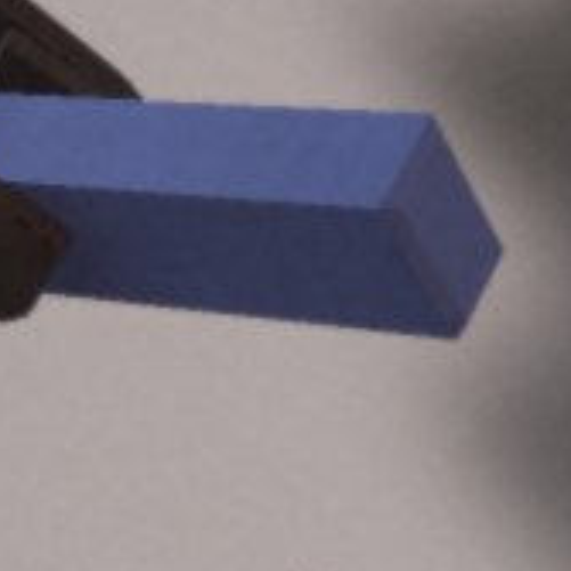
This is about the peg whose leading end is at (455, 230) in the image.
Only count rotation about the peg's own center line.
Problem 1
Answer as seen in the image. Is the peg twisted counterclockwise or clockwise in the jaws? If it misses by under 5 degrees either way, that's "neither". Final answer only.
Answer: Counterclockwise
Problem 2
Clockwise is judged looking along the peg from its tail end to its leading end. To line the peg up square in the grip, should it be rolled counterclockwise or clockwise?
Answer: Counterclockwise
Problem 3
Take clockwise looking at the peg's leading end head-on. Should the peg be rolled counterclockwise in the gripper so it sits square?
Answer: No
